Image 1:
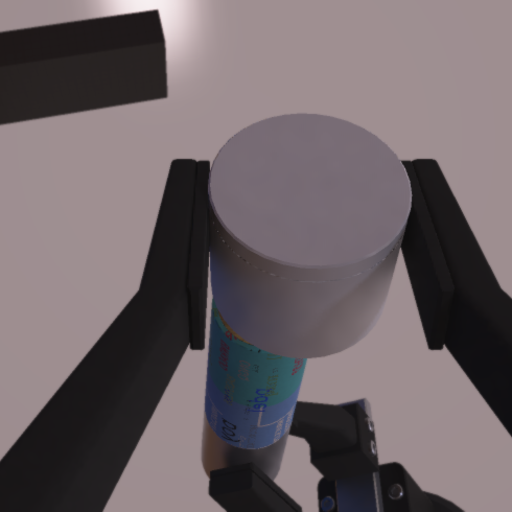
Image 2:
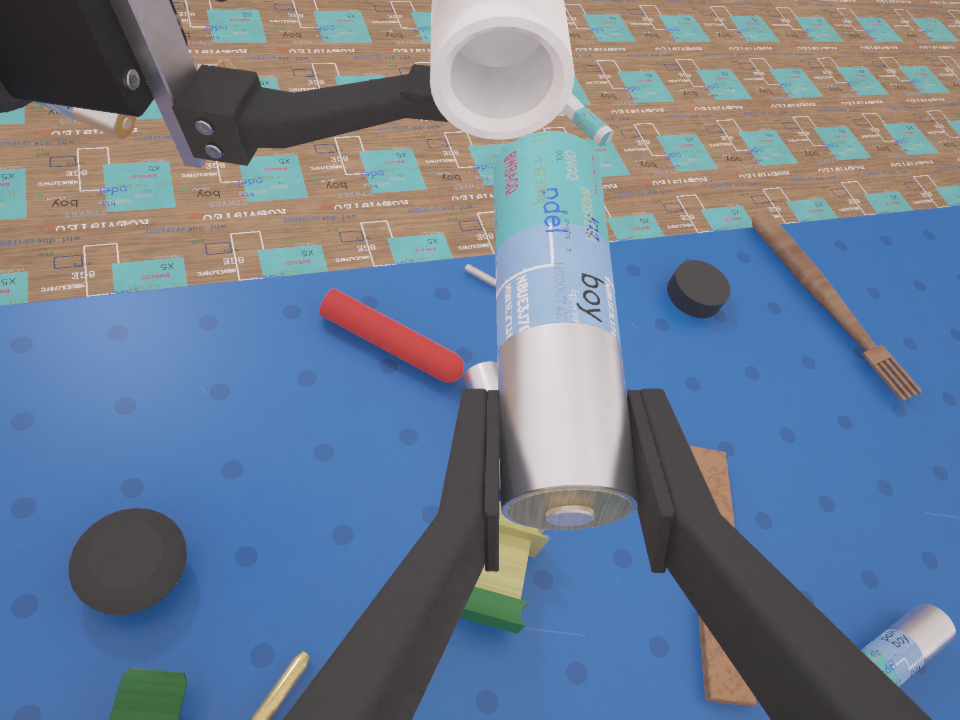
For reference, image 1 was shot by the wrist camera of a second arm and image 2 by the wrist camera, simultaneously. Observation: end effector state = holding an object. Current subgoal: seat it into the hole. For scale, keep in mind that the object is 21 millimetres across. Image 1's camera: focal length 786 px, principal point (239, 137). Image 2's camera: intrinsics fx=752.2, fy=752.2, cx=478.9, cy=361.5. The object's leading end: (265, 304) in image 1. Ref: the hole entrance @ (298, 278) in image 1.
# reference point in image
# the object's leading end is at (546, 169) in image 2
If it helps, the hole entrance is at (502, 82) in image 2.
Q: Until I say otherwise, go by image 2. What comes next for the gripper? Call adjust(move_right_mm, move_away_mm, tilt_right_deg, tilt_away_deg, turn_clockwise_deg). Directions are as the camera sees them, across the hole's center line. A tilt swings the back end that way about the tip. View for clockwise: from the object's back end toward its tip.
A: adjust(-7.4, -5.5, 1, -3, 0)
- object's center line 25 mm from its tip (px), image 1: (255, 367)
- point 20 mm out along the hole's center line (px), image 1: (291, 338)
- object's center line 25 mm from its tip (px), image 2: (553, 272)
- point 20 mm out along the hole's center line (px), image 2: (506, 149)
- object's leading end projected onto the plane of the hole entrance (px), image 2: (539, 100)
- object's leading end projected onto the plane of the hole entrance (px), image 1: (269, 240)

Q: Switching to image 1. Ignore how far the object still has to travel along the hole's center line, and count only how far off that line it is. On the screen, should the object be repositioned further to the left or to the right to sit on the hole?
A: It should be repositioned further to the right.

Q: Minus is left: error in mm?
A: -6 mm

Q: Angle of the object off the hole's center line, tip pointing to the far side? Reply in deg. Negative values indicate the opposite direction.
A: 1

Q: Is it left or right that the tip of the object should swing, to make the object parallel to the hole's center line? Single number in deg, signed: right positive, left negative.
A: -3

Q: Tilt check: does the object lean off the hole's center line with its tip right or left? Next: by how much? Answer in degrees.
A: 3° right
